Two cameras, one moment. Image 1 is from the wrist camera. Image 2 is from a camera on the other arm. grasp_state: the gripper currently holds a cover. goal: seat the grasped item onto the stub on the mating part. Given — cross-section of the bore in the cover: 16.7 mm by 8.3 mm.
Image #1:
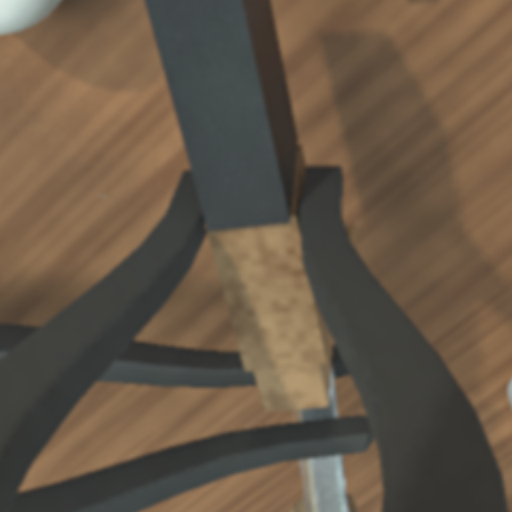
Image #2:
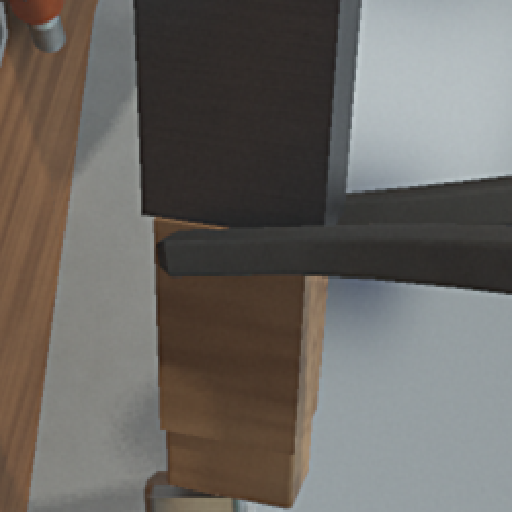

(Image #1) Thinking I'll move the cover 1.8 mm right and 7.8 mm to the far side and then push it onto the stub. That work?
No. Swing the cover's back end 4 degrees right and 5 degrees to the far side, pivoting on its leading end. Roll it 14 degrees counterclockwise, as seen from its back end. Then make that move, and guide it straight on.
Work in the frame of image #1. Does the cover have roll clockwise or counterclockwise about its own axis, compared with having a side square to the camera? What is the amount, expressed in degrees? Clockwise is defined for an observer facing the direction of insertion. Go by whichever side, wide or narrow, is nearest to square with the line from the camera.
Clockwise, 12 degrees
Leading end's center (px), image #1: (299, 369)
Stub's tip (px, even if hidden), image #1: (306, 347)
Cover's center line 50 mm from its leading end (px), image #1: (247, 147)
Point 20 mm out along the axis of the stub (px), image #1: (295, 263)
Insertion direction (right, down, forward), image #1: [0.07, 0.87, 0.48]
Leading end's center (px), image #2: (239, 477)
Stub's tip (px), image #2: (194, 477)
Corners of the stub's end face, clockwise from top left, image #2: (156, 470), (235, 470), (233, 484), (152, 485)
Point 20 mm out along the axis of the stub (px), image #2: (184, 364)
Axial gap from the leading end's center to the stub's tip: 1.3 mm
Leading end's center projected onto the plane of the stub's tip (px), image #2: (239, 485)
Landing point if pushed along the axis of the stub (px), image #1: (300, 374)
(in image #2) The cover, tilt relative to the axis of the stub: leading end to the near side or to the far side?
Far side
